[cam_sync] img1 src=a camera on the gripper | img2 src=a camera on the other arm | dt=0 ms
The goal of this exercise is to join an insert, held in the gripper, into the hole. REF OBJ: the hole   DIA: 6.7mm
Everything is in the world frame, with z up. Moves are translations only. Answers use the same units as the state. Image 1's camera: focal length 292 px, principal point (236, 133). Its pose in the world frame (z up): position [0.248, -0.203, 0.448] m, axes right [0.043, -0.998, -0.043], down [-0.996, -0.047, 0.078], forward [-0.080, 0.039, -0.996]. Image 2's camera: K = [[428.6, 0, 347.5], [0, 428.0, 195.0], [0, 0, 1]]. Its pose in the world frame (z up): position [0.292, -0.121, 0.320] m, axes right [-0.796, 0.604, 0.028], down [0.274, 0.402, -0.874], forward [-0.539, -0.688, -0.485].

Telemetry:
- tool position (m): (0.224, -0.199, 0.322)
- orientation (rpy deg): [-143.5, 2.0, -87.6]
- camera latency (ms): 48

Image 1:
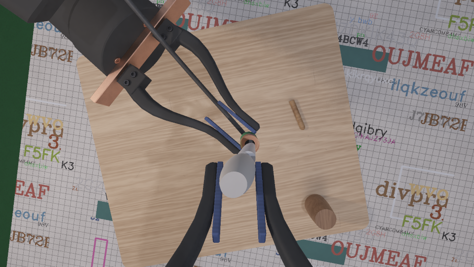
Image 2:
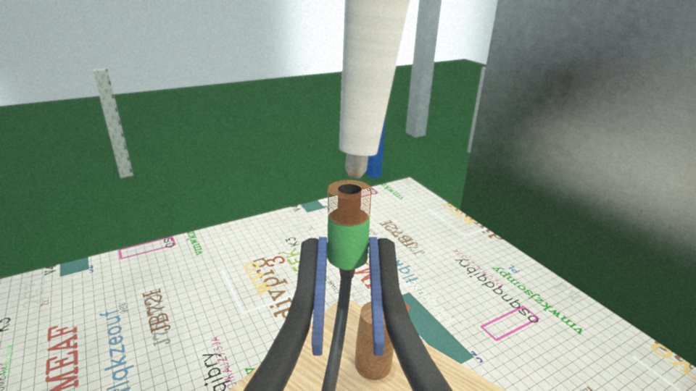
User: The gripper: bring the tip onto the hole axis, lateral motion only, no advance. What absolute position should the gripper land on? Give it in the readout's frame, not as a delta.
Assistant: (0.225, -0.200, 0.322)
